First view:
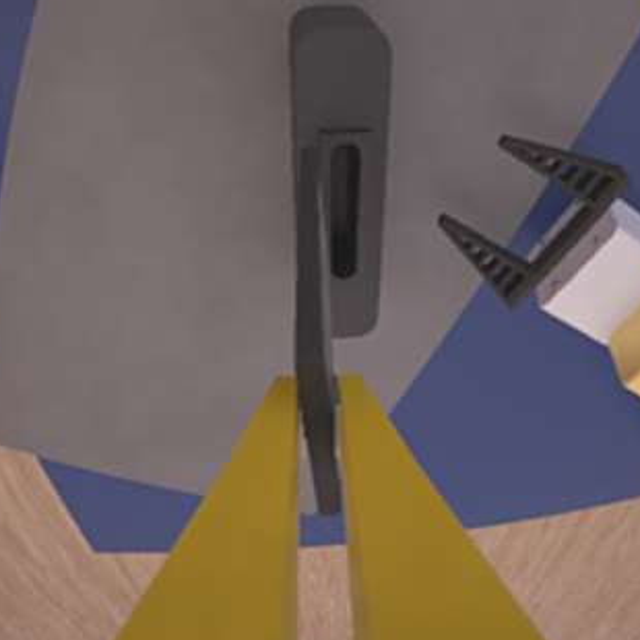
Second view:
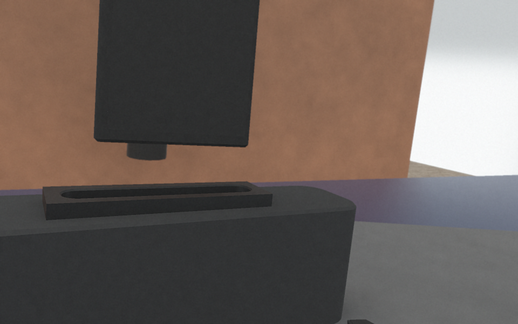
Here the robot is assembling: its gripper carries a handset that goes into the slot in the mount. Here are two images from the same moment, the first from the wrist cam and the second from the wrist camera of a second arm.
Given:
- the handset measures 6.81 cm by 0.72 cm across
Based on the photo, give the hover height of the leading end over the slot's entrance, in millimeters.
15.9 mm
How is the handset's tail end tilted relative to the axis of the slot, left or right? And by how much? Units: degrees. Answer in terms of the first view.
left, 3 degrees
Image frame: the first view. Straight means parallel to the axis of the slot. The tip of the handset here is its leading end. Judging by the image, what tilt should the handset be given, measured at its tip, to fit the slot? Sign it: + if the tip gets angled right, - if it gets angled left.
-3°
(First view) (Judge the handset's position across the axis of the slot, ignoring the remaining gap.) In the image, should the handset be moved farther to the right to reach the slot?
Yes
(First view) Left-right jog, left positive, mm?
-13.3 mm
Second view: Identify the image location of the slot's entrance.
(165, 190)
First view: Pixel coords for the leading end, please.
(315, 217)
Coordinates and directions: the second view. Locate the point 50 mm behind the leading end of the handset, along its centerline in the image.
(185, 23)
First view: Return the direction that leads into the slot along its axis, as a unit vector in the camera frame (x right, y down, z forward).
[-0.10, -0.60, 0.79]
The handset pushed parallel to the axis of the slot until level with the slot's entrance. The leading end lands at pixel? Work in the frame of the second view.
(175, 181)
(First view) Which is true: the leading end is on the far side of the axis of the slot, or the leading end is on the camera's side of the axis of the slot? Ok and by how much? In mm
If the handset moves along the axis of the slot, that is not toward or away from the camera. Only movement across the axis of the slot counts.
camera's side, 11.5 mm
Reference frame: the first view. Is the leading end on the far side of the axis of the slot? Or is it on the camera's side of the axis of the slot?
camera's side
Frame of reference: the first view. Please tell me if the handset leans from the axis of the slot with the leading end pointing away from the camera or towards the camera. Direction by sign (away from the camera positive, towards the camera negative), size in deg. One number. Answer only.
2
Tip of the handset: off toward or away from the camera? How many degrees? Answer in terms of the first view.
Away, 2°
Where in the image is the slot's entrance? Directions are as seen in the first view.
(344, 216)
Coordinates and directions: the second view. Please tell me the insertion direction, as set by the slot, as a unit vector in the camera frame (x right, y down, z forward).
[-0.09, 0.98, 0.16]
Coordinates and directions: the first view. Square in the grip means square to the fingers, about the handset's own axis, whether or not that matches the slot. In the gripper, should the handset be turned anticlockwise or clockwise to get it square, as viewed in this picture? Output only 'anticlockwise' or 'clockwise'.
clockwise
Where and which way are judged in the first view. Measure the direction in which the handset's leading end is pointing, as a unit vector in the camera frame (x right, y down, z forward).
[-0.04, -0.59, 0.81]
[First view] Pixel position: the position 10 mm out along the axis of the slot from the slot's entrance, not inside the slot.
(347, 227)
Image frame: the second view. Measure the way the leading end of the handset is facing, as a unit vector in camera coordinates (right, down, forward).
[-0.08, 0.99, 0.10]
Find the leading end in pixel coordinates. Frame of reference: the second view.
(178, 144)
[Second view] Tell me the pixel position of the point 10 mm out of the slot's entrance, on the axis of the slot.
(166, 165)
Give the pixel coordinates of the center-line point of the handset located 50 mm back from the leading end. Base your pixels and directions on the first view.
(316, 283)
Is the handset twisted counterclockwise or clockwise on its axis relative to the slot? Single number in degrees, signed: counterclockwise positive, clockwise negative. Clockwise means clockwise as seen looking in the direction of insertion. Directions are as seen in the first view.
4
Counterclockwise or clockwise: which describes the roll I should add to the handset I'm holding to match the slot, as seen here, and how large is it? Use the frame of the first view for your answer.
Clockwise, 4°.
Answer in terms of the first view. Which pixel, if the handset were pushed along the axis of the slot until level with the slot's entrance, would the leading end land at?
(312, 200)
